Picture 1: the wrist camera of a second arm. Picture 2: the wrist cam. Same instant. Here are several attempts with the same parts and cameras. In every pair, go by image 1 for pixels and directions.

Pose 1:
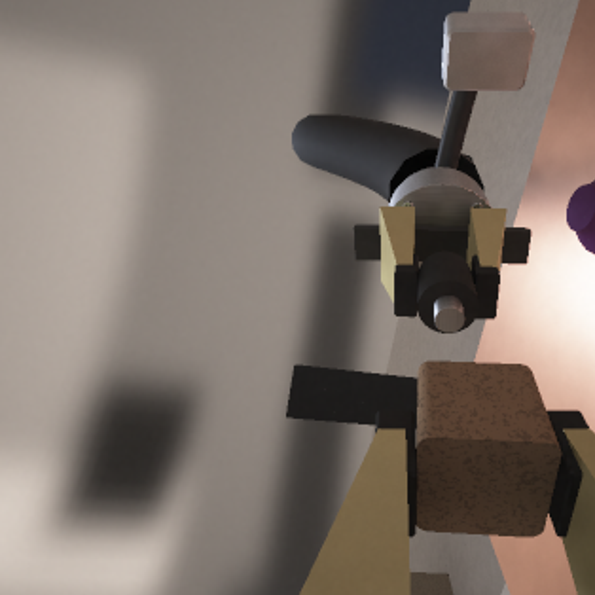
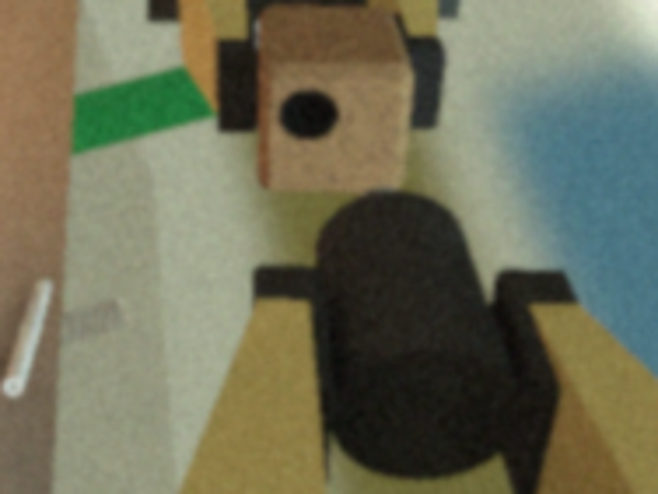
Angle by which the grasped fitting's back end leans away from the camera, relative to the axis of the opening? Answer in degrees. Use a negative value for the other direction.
0
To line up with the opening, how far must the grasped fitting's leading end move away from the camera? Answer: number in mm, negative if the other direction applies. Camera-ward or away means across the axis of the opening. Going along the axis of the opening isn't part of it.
4

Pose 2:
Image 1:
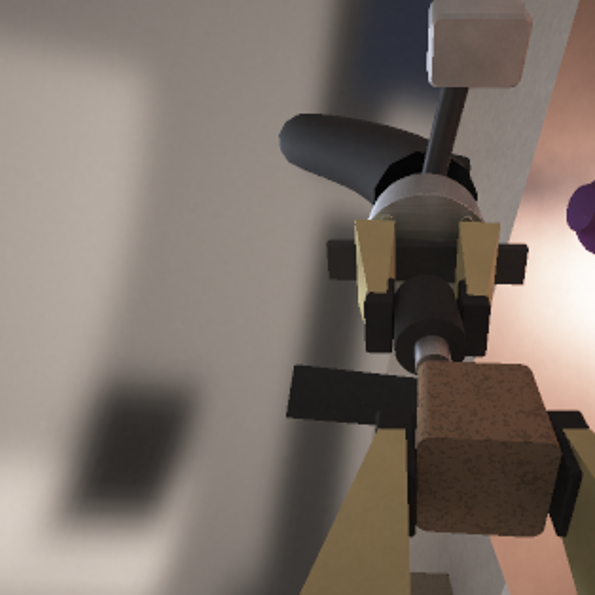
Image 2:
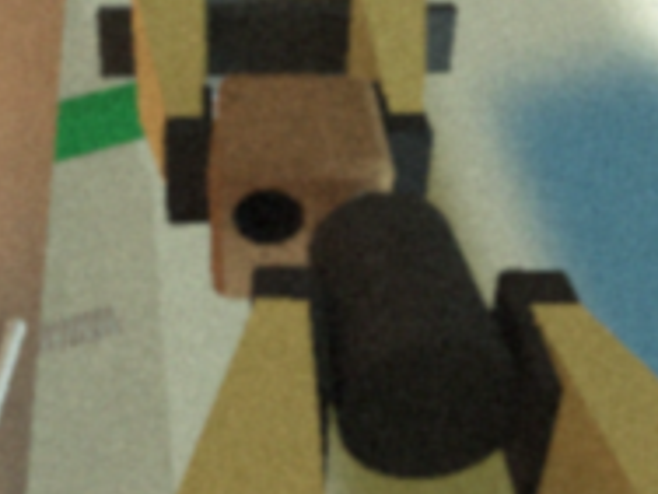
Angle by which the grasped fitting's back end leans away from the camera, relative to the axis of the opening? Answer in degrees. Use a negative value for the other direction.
-3
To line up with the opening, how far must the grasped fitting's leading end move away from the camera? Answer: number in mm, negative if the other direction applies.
6

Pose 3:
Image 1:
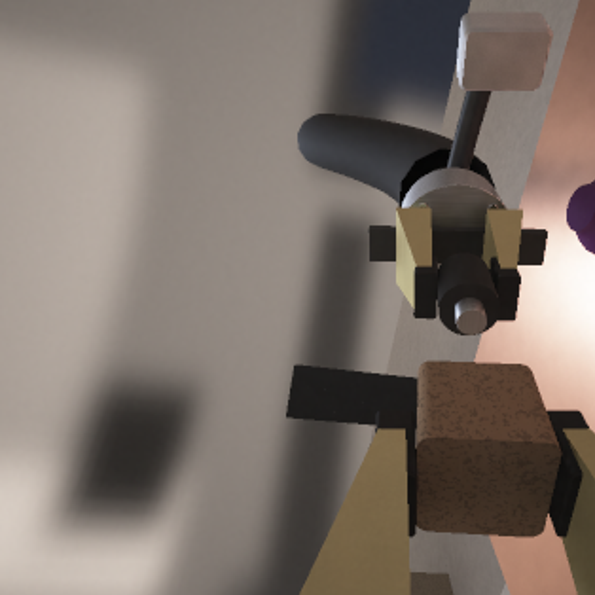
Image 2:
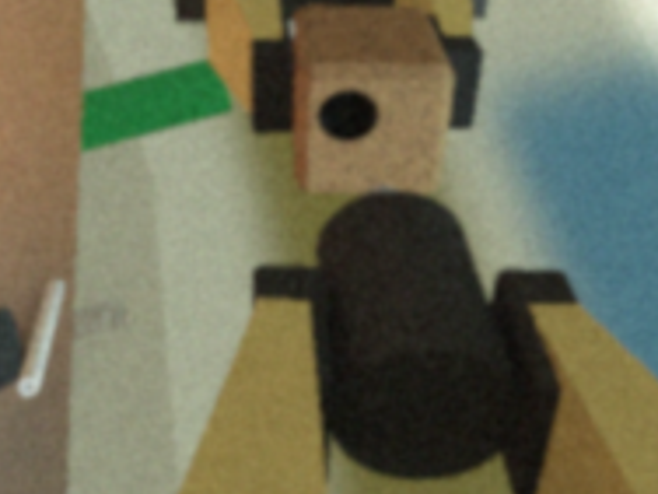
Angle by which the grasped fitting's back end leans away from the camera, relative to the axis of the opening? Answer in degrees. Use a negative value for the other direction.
0
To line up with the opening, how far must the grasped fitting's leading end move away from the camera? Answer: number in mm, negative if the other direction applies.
3
